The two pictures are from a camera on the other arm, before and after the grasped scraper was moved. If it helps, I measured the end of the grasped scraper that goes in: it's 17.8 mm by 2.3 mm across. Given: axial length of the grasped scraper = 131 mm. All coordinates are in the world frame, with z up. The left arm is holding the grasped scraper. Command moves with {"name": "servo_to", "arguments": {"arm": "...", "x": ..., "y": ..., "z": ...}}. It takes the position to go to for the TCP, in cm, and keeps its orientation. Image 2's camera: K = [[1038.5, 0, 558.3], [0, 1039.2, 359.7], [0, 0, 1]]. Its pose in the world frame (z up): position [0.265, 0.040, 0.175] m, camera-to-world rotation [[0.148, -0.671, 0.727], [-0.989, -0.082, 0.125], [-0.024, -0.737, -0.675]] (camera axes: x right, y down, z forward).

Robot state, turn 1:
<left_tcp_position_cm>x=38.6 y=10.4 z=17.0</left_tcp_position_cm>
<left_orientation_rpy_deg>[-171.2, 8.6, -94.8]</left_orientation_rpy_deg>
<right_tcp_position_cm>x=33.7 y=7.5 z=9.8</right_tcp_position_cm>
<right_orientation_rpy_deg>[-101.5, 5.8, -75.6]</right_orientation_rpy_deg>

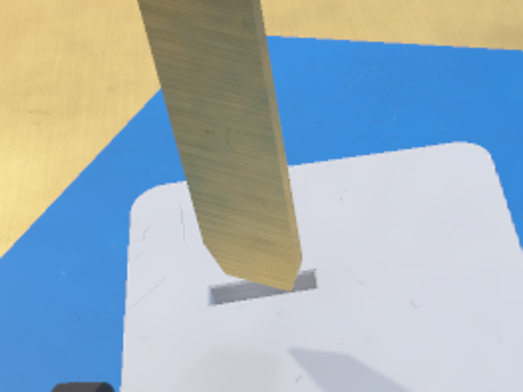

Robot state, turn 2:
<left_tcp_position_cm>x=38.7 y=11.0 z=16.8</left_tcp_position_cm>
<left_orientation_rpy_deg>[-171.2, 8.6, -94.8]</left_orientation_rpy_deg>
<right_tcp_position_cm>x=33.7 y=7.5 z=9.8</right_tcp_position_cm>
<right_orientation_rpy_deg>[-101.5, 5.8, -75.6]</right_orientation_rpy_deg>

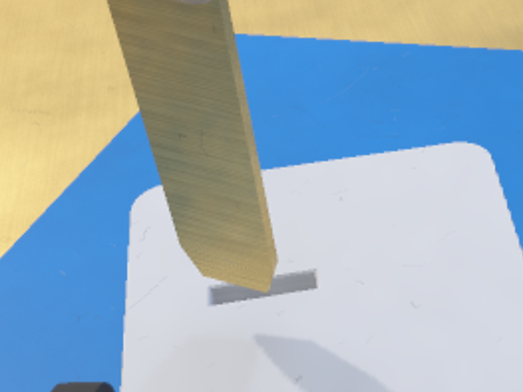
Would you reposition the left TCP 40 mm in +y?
{"name": "servo_to", "arguments": {"arm": "left", "x": 38.7, "y": 15.0, "z": 16.8}}
